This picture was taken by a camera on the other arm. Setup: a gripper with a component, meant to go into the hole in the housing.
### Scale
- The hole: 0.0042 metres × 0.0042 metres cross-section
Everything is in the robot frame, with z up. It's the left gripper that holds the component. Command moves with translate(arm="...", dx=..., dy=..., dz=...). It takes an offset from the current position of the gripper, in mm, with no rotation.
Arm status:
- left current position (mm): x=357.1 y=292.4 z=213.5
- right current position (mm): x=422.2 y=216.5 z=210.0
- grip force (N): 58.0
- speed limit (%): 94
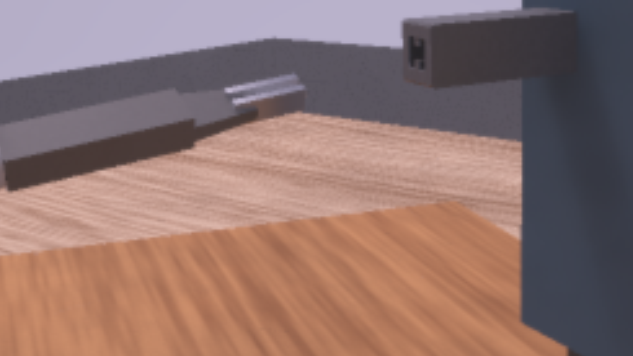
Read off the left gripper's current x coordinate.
357.1 mm

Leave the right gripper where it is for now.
translate(arm="right", dx=0.0, dy=0.0, dz=0.0)

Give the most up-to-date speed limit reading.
94%
